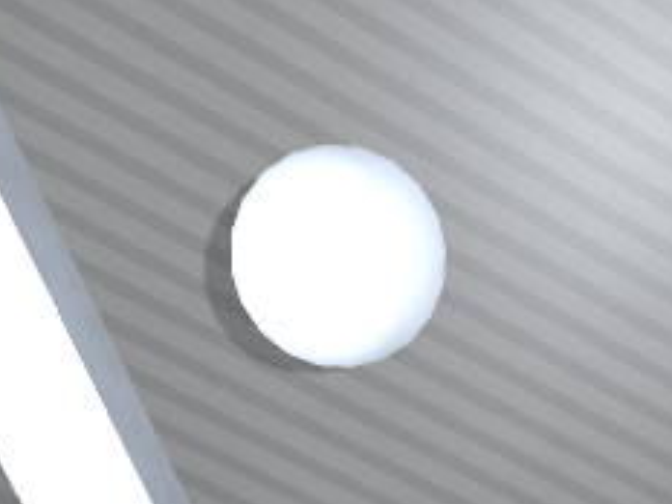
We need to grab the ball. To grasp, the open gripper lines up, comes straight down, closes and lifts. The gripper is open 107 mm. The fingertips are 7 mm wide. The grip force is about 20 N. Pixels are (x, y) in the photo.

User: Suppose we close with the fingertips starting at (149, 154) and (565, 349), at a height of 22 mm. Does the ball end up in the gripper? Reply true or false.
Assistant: true
